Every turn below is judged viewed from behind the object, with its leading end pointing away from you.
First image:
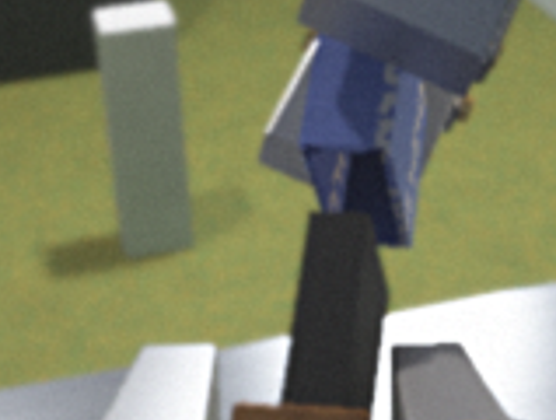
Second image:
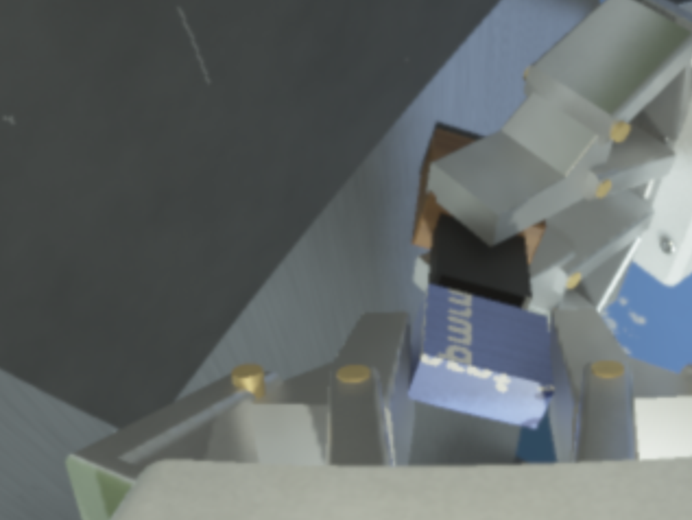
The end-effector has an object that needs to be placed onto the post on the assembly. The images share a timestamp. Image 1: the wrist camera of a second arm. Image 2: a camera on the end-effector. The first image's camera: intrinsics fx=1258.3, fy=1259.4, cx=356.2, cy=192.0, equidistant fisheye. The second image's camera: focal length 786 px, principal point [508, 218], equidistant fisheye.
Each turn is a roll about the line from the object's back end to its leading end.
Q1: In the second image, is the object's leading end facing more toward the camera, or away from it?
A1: Away
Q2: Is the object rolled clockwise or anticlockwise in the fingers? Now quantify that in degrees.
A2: Clockwise, 20 degrees
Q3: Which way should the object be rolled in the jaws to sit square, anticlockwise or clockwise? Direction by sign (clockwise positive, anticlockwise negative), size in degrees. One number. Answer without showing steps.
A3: -20
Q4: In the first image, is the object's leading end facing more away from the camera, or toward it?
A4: Toward
